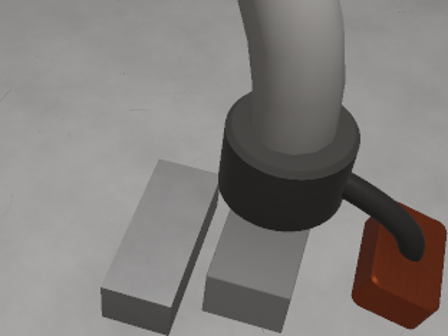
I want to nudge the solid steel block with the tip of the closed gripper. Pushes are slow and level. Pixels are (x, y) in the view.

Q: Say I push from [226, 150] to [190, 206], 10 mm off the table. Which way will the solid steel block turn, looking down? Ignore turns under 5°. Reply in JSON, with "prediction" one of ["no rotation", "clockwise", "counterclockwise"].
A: {"prediction": "no rotation"}

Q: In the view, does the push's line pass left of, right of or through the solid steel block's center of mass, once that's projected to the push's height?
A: Through it

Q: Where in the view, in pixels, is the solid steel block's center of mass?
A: [163, 243]

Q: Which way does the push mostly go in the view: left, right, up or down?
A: down
